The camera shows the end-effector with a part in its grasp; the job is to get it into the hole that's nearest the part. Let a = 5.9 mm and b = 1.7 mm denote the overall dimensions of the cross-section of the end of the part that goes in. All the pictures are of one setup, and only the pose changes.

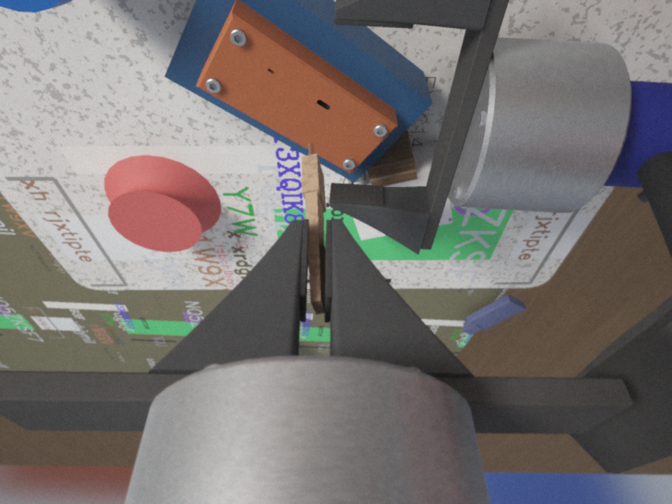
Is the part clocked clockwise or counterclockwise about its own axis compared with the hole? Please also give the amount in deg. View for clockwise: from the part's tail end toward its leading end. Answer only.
41.7° clockwise
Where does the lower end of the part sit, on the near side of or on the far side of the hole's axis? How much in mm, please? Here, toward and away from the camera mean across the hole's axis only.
1.4 mm to the far side
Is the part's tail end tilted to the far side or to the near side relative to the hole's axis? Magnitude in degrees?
2.7° to the near side
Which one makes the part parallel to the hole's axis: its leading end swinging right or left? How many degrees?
2.7° right

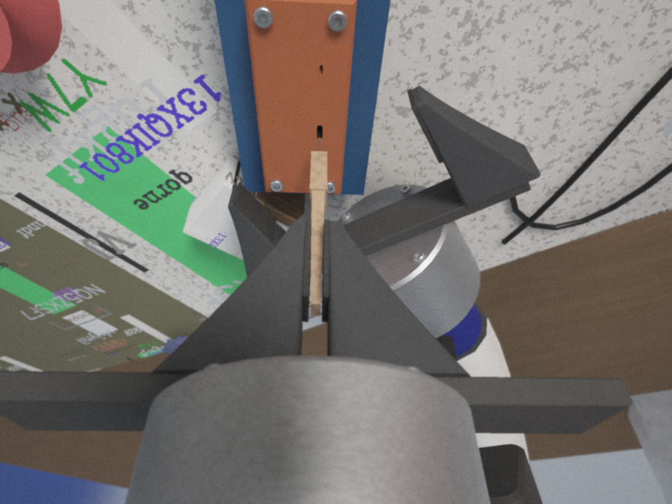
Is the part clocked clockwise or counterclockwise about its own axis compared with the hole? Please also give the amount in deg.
0.0°
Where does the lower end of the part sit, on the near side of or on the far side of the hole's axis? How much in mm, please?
0.0 mm
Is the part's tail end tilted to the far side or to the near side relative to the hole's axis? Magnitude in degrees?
0.0°
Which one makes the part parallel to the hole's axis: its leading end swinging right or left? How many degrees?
0.0°

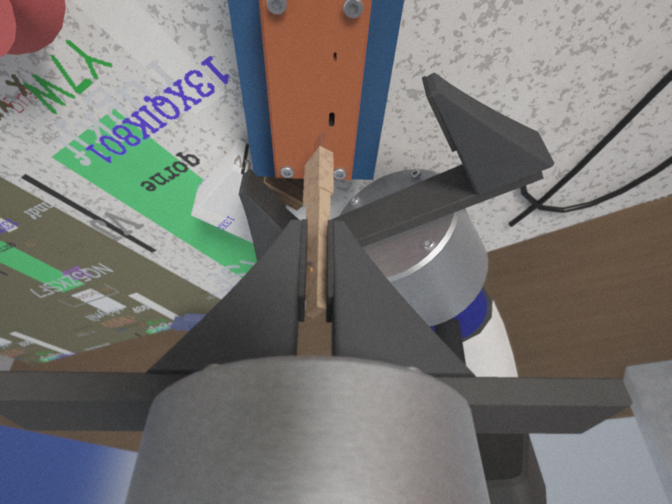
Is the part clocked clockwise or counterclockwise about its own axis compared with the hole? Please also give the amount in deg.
29.8° clockwise
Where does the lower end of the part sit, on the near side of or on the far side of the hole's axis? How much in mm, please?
1.5 mm to the far side
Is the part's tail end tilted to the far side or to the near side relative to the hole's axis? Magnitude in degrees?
1.0° to the near side
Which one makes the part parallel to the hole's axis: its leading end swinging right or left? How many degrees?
0.1° right

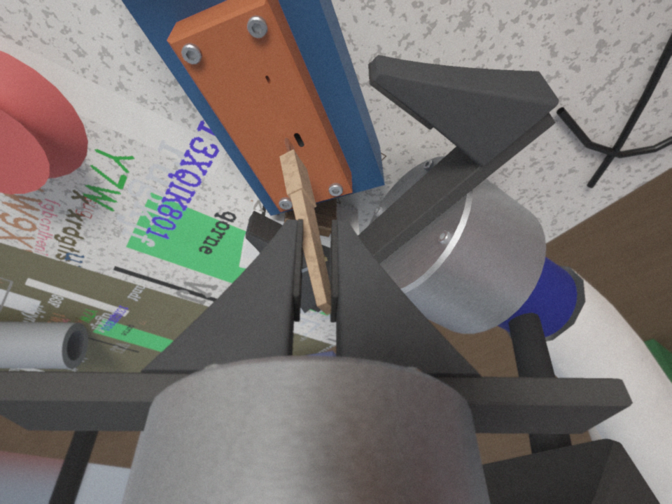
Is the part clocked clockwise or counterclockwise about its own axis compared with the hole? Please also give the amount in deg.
3.9° counterclockwise
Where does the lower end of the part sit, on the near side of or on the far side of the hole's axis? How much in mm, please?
1.6 mm to the far side
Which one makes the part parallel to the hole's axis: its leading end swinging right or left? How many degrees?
11.3° right

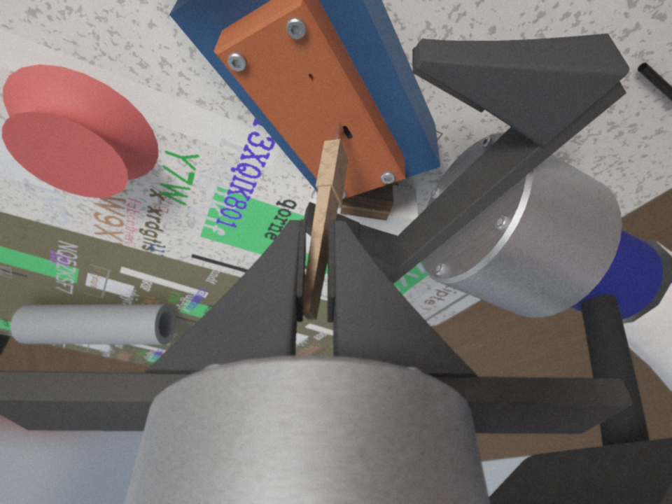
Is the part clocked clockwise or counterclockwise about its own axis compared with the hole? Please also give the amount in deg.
12.6° clockwise
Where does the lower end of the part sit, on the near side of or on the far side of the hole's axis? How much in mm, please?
3.9 mm to the near side
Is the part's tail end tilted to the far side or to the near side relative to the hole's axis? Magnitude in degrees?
5.0° to the far side
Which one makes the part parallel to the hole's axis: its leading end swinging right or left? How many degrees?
3.9° left

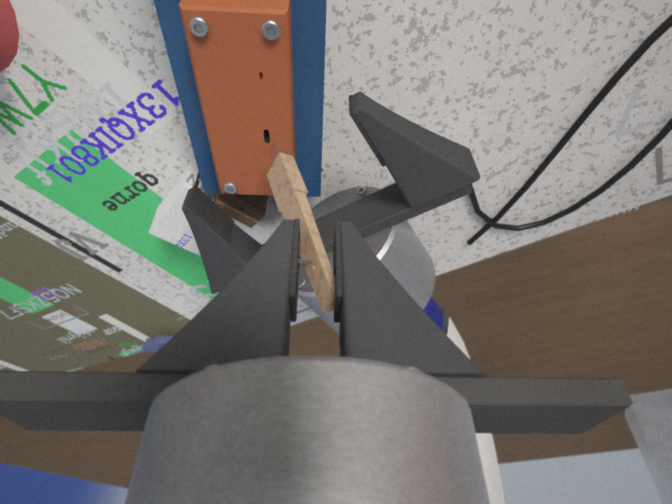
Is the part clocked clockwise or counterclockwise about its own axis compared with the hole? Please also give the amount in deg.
29.3° clockwise
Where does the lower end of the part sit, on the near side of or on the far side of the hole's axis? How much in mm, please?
4.9 mm to the near side
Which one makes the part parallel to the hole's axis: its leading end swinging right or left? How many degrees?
17.0° right

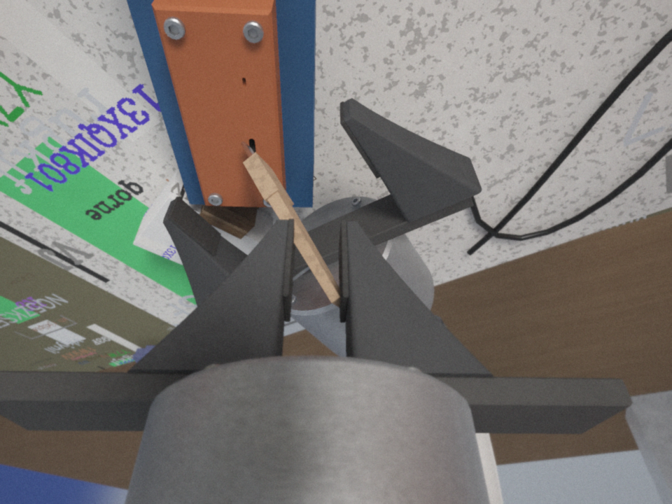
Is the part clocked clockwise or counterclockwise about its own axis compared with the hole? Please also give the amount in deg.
30.0° counterclockwise
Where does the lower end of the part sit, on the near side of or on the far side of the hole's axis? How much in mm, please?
1.5 mm to the near side
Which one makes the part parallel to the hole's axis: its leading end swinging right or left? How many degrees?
26.8° right

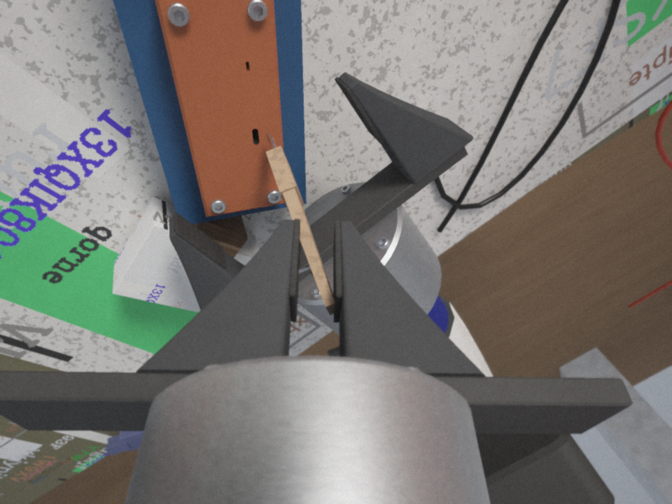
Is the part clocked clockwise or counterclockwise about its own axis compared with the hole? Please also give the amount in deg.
17.5° counterclockwise
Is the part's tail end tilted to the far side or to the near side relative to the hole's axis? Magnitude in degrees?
11.4° to the far side
